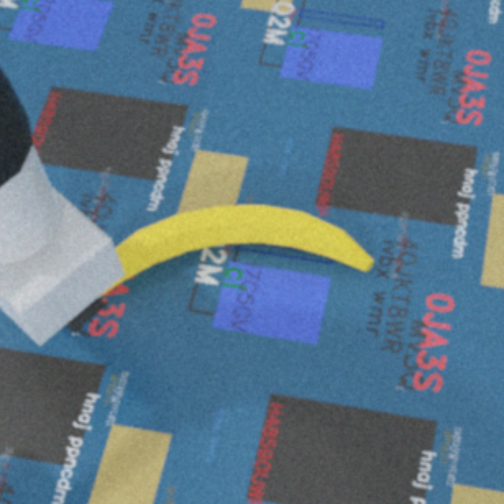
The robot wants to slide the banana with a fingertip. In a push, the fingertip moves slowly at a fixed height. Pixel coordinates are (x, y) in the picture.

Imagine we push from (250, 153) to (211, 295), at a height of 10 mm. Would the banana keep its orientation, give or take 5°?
No
